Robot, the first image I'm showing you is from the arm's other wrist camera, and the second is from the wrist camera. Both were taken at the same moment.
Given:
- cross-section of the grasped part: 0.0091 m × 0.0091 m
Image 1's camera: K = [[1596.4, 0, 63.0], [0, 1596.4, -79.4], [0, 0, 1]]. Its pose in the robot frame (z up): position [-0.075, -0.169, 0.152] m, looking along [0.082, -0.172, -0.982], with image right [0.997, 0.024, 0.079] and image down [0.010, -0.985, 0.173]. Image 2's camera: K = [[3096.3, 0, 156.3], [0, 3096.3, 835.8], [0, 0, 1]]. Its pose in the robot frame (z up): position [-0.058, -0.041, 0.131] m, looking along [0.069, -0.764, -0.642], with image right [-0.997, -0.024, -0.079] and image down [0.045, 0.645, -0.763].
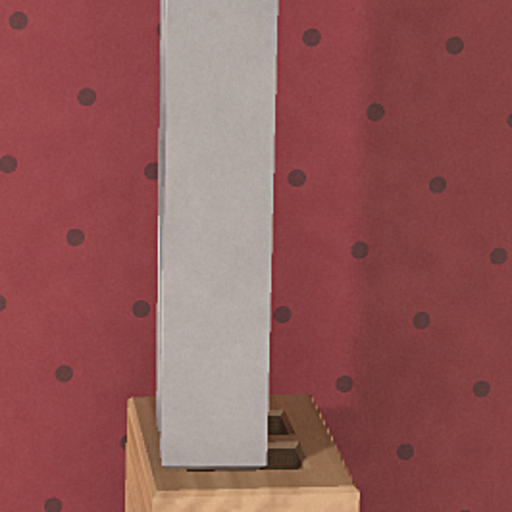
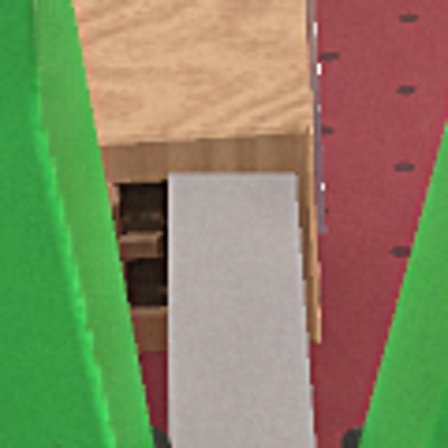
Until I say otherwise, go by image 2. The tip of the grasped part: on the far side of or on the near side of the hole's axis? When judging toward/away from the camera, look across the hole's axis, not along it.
Near side
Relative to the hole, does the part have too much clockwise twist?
Yes.
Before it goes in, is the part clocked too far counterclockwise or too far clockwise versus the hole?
clockwise
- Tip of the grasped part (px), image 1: (209, 446)
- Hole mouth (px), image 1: (237, 439)
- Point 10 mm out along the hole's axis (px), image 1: (241, 335)
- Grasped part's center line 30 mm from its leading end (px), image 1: (215, 123)
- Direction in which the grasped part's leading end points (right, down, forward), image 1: [0.00, 0.98, 0.18]
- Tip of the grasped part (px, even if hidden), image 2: (230, 226)
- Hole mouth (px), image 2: (192, 246)
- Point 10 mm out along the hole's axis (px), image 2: (191, 317)
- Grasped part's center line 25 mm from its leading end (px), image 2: (237, 412)
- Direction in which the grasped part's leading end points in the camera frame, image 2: [0.00, -0.64, 0.77]
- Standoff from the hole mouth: 0 mm
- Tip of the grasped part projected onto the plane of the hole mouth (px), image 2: (230, 224)
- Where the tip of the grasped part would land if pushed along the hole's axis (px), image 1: (209, 448)
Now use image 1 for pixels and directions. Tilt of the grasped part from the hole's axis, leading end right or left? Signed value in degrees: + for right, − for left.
1
